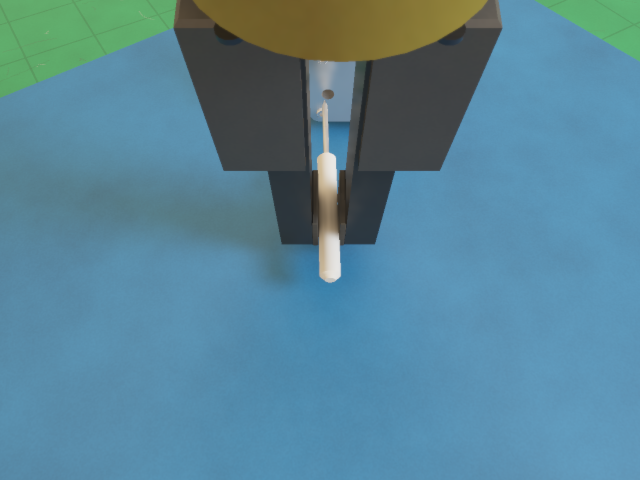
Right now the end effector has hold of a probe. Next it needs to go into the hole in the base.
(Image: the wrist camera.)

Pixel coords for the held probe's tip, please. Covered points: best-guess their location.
(324, 100)

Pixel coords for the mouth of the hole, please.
(327, 94)

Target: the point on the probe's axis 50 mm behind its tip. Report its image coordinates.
(327, 197)

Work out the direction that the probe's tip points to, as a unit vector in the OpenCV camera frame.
[-0.02, -0.86, 0.50]

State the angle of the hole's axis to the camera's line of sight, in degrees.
40°

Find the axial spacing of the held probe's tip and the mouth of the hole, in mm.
3.0 mm

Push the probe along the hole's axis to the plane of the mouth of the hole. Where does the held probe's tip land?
(324, 95)

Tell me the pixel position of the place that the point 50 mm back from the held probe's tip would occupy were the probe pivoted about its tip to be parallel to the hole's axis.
(325, 191)

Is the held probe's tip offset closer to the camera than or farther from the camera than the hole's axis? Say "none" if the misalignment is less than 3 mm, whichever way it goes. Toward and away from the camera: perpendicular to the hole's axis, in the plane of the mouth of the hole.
none

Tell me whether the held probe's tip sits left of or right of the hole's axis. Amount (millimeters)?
left, 1.4 mm

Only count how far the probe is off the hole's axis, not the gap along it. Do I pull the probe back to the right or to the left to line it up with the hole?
right

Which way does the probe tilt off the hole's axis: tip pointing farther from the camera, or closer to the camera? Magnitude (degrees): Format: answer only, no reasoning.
closer, 4°

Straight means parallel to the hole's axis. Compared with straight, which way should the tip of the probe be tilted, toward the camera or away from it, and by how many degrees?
Away from the camera, 4°

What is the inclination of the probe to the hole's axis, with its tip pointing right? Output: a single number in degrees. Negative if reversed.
-1
